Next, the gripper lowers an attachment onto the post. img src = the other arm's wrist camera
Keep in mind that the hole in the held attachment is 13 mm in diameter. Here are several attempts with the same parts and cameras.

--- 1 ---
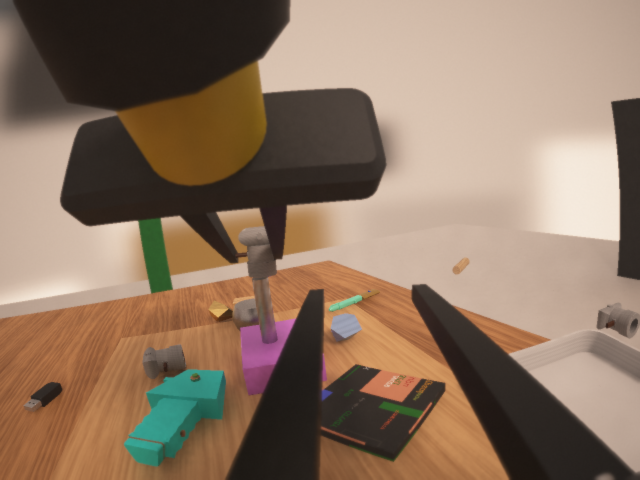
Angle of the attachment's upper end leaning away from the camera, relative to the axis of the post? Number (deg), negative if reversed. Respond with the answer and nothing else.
1
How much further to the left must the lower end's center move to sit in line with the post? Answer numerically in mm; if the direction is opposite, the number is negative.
2.6
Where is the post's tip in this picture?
(259, 278)

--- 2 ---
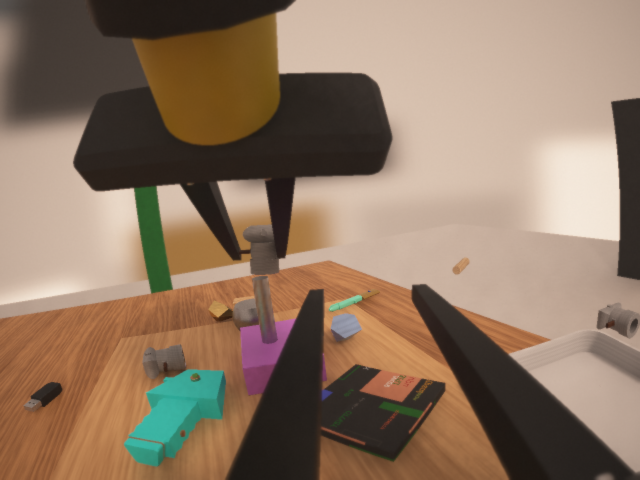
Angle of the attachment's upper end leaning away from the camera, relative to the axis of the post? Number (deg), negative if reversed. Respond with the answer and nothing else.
6
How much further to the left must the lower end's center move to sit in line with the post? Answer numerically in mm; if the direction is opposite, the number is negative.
4.5
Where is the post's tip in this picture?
(259, 278)

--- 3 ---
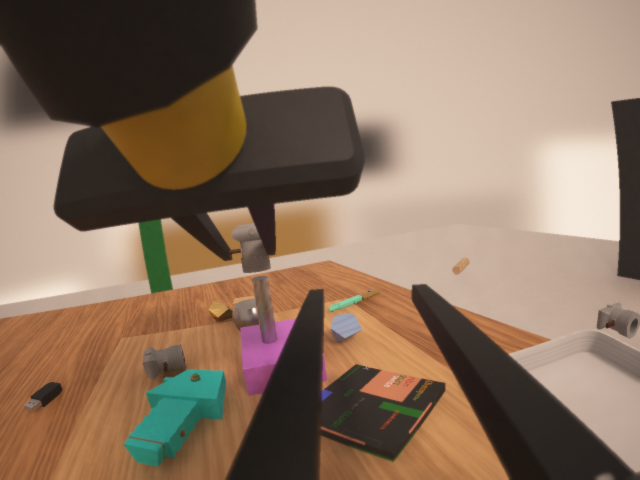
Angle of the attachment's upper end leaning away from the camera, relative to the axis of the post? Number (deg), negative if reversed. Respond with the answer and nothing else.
5
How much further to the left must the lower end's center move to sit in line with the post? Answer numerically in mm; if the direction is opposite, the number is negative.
-1.4
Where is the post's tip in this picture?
(259, 278)

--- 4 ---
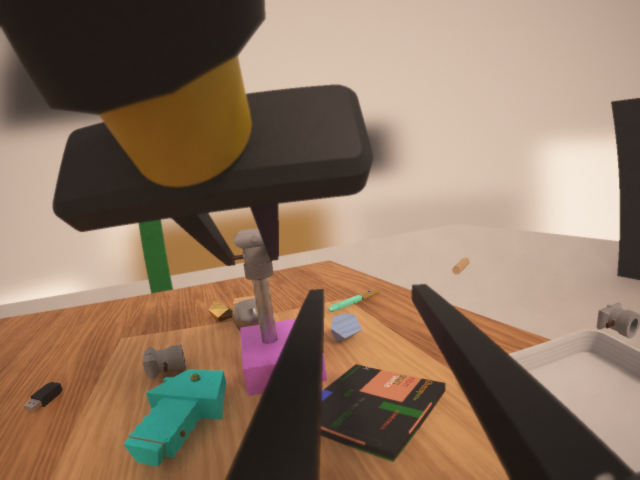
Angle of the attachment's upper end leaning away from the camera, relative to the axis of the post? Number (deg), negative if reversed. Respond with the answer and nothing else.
0
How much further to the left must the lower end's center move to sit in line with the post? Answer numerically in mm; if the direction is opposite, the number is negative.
0.0
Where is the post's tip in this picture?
(259, 278)

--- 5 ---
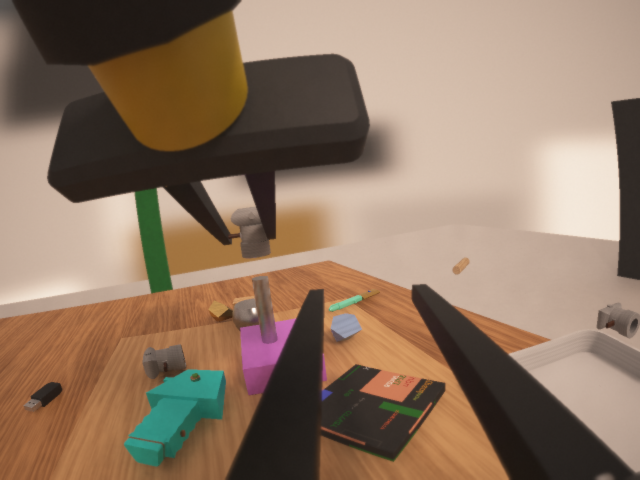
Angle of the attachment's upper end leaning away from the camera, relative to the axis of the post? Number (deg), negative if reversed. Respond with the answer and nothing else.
0
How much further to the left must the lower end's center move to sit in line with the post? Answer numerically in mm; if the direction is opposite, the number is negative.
0.0
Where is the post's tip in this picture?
(259, 278)

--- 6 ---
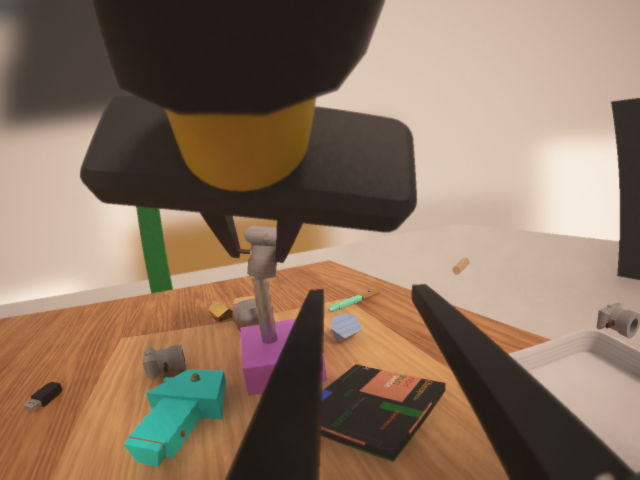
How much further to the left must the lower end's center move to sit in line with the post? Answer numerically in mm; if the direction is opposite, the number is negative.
1.5
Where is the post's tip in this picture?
(259, 278)

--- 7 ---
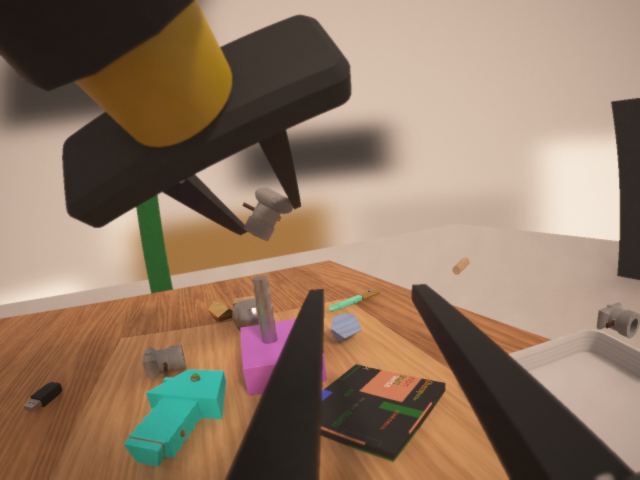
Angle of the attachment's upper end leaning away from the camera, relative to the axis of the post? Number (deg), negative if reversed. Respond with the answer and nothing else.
0
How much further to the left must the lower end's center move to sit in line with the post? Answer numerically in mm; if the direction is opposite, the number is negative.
1.5
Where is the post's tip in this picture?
(259, 278)

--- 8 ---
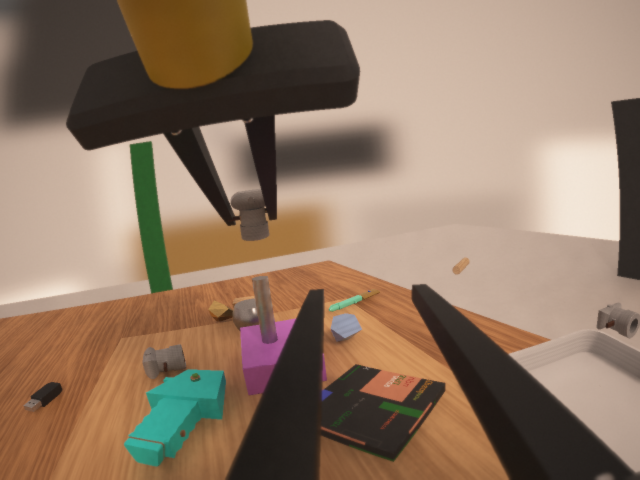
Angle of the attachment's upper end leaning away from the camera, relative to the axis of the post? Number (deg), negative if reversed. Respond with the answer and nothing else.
-9
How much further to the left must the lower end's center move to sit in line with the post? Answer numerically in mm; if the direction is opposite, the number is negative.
1.2
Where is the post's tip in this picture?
(259, 278)
